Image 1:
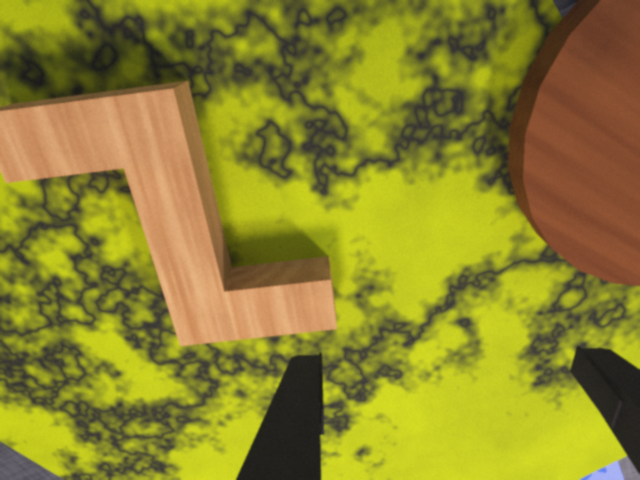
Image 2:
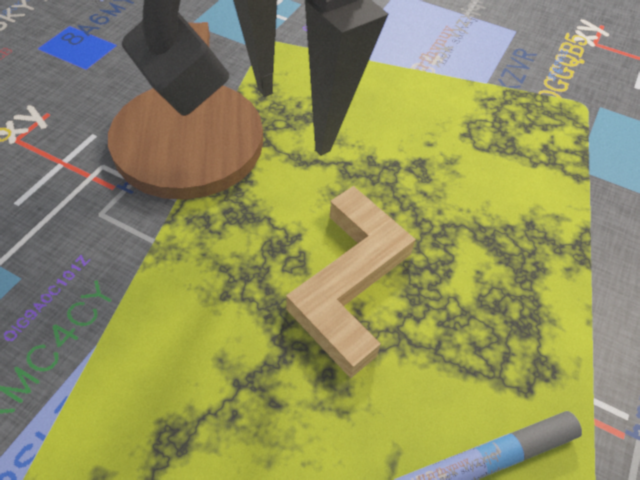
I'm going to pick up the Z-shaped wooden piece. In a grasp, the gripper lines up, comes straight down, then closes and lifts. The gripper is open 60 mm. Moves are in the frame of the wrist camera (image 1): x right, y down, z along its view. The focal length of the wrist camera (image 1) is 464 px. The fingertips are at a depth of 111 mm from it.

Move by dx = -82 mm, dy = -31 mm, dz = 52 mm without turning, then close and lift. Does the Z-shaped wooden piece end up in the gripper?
No.

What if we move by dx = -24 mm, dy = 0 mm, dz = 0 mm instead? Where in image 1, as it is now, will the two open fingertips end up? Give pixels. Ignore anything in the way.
(220, 364) and (470, 358)

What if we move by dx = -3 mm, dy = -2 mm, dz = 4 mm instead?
(308, 350) and (549, 344)

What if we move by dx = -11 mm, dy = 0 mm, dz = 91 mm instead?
(296, 308) and (434, 305)

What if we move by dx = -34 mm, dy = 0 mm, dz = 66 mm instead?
(232, 318) and (389, 314)

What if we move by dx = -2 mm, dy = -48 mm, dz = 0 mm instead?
(314, 162) and (565, 157)

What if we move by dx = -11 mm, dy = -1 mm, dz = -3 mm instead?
(276, 363) and (534, 357)
